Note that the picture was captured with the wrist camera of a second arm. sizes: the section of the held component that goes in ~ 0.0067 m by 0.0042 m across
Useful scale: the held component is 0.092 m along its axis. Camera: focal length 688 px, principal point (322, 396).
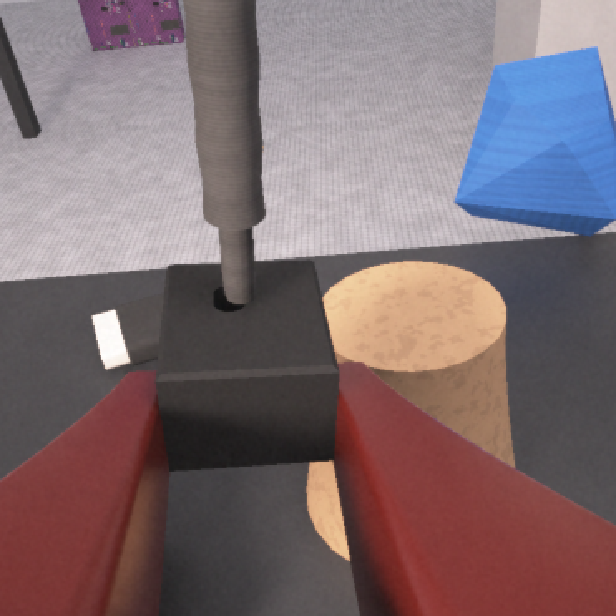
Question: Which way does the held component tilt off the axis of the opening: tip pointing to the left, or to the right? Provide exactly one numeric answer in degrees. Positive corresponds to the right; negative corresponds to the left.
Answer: +0.9
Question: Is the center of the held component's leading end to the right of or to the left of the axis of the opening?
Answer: right
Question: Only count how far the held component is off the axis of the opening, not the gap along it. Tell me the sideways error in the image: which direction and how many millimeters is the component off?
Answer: Right, 1.5 mm
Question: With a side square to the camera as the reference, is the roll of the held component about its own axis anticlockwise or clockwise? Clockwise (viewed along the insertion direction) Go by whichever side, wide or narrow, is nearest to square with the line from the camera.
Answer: anticlockwise
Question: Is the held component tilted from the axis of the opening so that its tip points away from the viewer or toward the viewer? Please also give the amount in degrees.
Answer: 3.0 deg away
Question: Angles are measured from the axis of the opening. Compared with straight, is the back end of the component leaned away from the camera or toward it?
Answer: Toward the camera
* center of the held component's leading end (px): (239, 290)
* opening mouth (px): (229, 298)
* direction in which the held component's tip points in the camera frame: [-0.02, 0.73, 0.68]
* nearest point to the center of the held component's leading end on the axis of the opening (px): (228, 290)
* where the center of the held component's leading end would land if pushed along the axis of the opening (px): (240, 298)
